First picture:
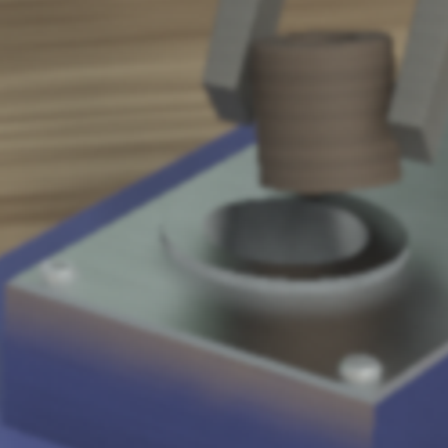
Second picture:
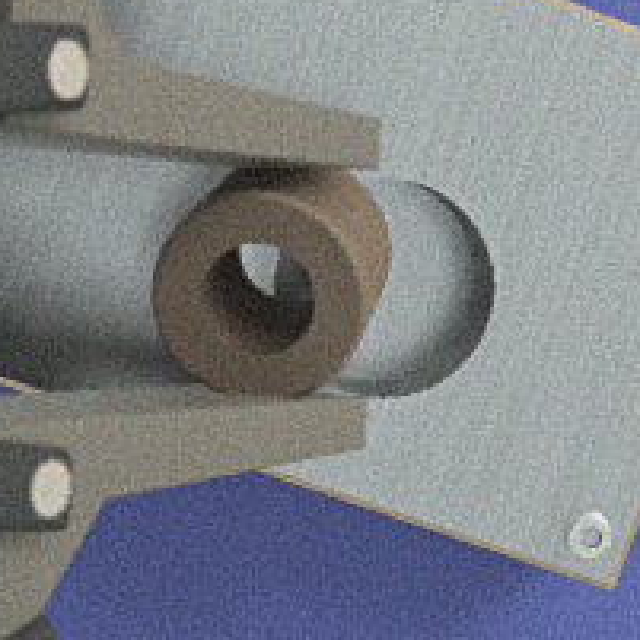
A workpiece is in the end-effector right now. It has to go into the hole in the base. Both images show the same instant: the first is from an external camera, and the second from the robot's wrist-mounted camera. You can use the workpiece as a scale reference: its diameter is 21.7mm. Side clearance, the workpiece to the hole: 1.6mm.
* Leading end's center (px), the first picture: (330, 181)
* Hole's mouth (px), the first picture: (284, 230)
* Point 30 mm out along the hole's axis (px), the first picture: (294, 43)
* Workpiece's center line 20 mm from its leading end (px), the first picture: (321, 50)
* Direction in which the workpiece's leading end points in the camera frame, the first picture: [0.07, 1.00, 0.04]
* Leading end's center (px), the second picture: (292, 250)
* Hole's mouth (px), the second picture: (384, 289)
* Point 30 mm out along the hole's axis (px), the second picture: (418, 315)
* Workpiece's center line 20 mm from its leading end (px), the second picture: (261, 295)
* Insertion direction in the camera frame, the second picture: [-0.06, -0.11, 0.99]
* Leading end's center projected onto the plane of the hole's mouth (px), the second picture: (289, 248)
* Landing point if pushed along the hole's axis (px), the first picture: (328, 208)

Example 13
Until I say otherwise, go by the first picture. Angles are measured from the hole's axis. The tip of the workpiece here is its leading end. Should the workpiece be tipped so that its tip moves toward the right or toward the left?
Its tip should move toward the left.

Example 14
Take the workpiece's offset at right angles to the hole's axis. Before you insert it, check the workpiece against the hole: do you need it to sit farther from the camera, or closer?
Closer

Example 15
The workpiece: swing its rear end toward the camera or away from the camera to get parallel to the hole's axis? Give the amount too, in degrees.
Toward, 14°

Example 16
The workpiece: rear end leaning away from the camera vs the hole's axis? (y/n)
Yes
